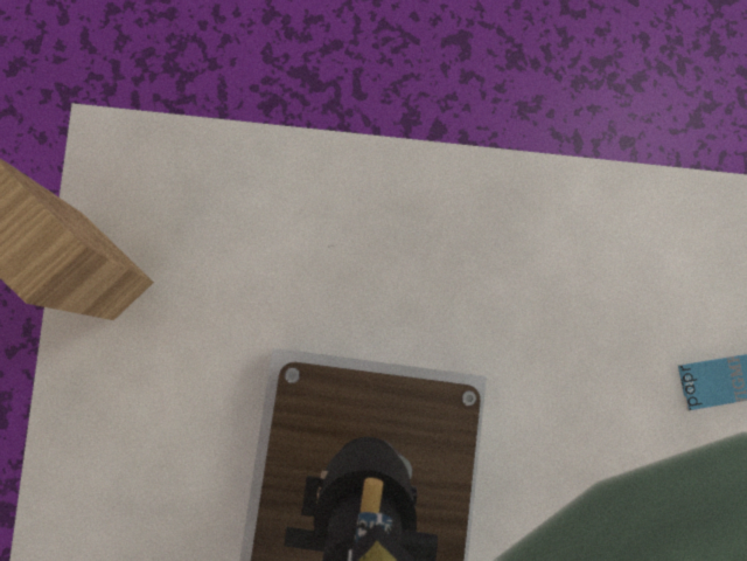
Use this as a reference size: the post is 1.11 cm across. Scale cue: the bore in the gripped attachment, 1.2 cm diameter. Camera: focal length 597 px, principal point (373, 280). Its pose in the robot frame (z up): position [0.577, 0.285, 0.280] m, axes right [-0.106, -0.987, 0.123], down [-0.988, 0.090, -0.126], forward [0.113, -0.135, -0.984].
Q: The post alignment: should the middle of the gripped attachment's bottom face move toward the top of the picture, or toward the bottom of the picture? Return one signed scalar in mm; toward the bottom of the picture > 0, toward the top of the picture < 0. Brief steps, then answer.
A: Leading end at (366, 469), post at (396, 471)
Gap along the axis ≈ 4.4 mm
Pushed straight on, it lands at (365, 467)
Its miss has a component of 5.4 px toward the top of the picture
Scale that way ≈ 3.03 px/mm
Offset = 5.4 / 3.03 = 1.8 mm
=> 1.8
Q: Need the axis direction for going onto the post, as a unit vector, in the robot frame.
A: [0.00, 0.00, -1.00]
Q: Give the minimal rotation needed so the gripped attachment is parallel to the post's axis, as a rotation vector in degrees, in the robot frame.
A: [8, 7, 0]
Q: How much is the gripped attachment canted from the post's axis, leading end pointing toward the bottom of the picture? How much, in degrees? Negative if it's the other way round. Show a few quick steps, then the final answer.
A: Leading end at (366, 469)
30 mm back along its center line: (365, 503)
If it were straight, that would be at (378, 489)
The difference has a component of 14.0 px toward the bottom of the picture
At about 3.67 px/mm, that's 14.0 / 3.67 = 3.8 mm
Its back end leans asin(3.8 / 30) = 7° that way, so its leading end points toward the top of the picture
=> -7
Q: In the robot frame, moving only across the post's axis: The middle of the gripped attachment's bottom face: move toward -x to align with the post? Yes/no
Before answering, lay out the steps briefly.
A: Move to the right ≈ 10.5 mm, along [-0.11, -0.99, 0.00]
Move toward the bottom of the picture ≈ 1.8 mm, along [-0.99, 0.11, 0.00]
x: 10.5 × -0.11 + 1.8 × -0.99 = -2.9 mm
=> yes
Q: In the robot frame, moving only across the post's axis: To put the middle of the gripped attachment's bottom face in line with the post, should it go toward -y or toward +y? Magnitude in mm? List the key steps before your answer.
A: Move to the right ≈ 10.5 mm, along [-0.11, -0.99, 0.00]
Move toward the bottom of the picture ≈ 1.8 mm, along [-0.99, 0.11, 0.00]
y: 10.5 × -0.99 + 1.8 × 0.11 = -10.2 mm
=> 10.2 mm -y
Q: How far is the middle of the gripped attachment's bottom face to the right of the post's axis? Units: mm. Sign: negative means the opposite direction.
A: -10.5
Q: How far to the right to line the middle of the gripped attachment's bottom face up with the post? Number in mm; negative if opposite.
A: 10.5
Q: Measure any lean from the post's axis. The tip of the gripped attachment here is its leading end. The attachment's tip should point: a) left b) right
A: a
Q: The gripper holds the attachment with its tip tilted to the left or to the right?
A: The tip is tilted to the right.
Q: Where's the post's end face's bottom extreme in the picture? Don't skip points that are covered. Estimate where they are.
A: (396, 488)
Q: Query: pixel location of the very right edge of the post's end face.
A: (412, 471)
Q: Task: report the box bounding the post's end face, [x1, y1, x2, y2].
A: [380, 455, 412, 488]
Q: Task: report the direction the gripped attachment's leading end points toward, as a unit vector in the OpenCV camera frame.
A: [0.00, 0.00, 1.00]
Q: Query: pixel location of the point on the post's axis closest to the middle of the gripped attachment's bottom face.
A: (398, 474)
